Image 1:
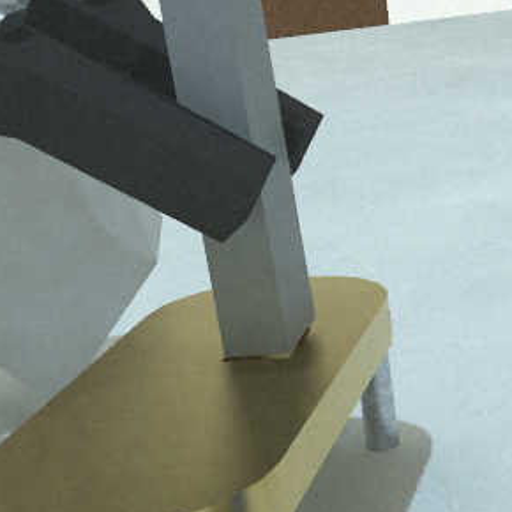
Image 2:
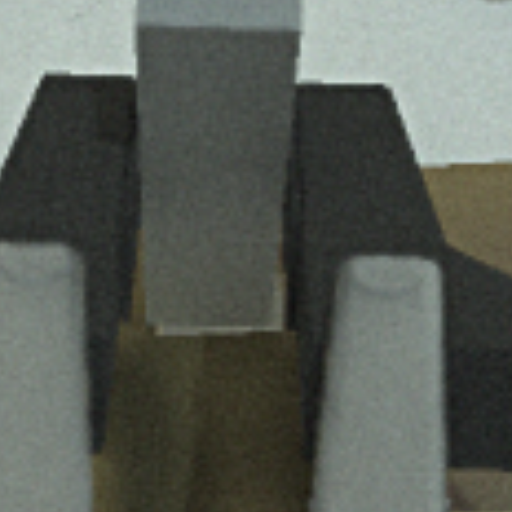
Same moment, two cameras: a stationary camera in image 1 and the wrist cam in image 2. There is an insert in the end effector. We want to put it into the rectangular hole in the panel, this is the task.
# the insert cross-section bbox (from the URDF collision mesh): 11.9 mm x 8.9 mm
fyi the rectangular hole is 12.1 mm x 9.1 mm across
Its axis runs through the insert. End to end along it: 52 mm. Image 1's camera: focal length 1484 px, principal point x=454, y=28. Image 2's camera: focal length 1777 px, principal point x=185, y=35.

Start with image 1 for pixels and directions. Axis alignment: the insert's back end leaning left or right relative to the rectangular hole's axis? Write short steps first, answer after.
Bottom at x=271, y=337
30 mm back along its center line: x=232, y=119
If it were straight, that would be at x=242, y=115
The difference has a component of 10.3 px left
At about 7.78 px/mm, that's 10.3 / 7.78 = 1.3 mm
Its back end leans asin(1.3 / 30) = 2° that way, so its bottom points right
So: left

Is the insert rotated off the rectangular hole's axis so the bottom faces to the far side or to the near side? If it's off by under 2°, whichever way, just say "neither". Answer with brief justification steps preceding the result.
Bottom at x=271, y=337
30 mm back along its center line: x=232, y=119
If it were straight, that would be at x=242, y=115
The difference has a component of 2.1 px to the near side
At about 1.09 px/mm, that's 2.1 / 1.09 = 1.9 mm
Its back end leans asin(1.9 / 30) = 4° that way, so its bottom points to the far side
So: far side

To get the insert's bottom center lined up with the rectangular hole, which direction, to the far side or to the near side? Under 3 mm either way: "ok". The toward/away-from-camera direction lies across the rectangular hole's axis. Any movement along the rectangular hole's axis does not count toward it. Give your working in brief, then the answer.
Image 1: bottom at x=271, y=337, rectangular hole at x=267, y=344
Image 2: bottom at x=209, y=283, rectangular hole at x=218, y=290
Let g be the gap along the axis, d the offset away from image 1's camera, and s the offset to the right in image 1
s ≈ 0.7 mm
In image 1 it looks 0.9 mm out along the axis: 0.96 g + 0.29 d = 0.9
In image 2 it looks -0.8 mm across the axis (right is positive): -0.97 d - 0.23 s = -0.8
Solving: g = 0.7 mm, d = 0.7 mm
So: ok
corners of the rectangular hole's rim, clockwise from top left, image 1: x=247, y=331, x=311, y=327, x=288, y=357, x=220, y=362
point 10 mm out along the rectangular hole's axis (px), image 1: x=257, y=270
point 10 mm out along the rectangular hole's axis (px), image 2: x=212, y=242
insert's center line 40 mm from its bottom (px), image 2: x=216, y=66
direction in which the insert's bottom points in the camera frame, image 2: [0.00, 0.54, 0.84]
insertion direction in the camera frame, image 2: [0.07, 0.56, 0.83]
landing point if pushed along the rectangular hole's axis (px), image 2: x=209, y=286
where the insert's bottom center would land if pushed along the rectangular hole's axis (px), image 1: x=271, y=342

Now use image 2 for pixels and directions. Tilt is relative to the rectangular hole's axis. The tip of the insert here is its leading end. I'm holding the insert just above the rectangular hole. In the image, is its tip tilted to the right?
No

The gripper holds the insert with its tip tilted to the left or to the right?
The tip is tilted to the left.
